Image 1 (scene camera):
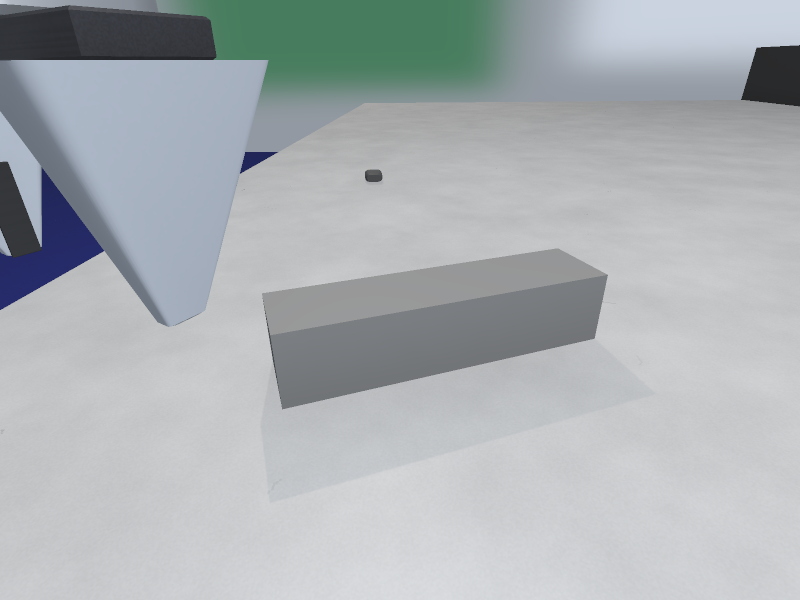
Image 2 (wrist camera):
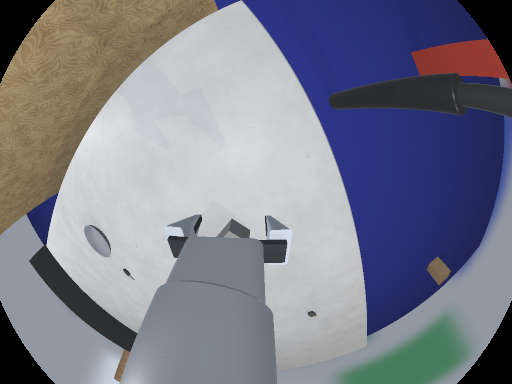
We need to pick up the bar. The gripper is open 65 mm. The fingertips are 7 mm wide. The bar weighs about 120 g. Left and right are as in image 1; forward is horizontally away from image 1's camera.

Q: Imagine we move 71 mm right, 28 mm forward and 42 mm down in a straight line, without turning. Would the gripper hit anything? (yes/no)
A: yes
